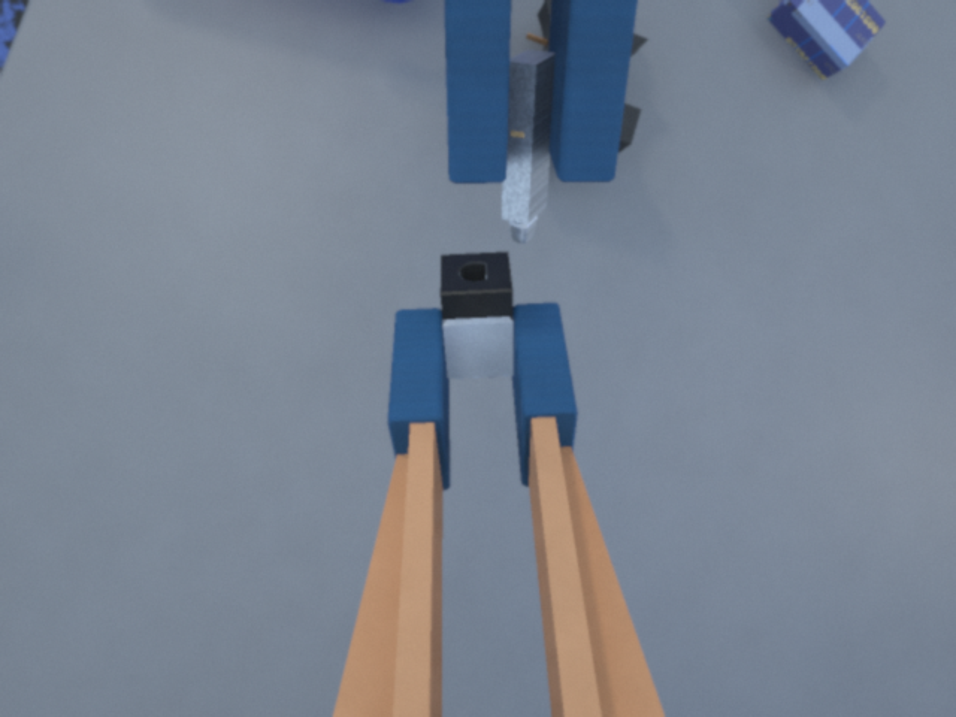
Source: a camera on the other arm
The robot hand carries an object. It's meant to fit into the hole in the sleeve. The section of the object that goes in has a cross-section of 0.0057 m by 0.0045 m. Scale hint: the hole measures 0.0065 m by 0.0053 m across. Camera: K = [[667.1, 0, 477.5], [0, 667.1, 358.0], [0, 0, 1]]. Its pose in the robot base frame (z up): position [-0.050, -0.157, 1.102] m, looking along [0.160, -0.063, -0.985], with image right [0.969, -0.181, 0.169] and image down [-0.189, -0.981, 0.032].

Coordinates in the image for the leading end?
[523, 238]

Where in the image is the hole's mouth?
[475, 271]

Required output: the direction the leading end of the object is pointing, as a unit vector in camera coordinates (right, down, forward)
[0.00, 0.80, 0.60]

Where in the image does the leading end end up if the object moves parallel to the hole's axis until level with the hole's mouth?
[523, 267]

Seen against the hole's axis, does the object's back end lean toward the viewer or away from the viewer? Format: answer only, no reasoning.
Away

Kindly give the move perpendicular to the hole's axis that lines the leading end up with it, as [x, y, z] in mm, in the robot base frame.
[-9.4, 1.1, -1.3]

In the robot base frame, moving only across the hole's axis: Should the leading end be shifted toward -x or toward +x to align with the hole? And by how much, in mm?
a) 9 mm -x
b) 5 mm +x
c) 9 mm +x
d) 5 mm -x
a

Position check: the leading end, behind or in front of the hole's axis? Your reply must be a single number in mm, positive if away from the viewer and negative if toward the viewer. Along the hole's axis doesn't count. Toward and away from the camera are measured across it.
1

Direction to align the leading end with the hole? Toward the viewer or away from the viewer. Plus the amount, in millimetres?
1 mm toward

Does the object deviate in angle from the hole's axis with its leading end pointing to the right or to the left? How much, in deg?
2° left

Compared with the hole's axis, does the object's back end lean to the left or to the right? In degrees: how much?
2° right

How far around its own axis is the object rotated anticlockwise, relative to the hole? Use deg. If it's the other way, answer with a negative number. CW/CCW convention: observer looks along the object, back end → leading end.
-28

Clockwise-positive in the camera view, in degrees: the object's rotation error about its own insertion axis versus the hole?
28°
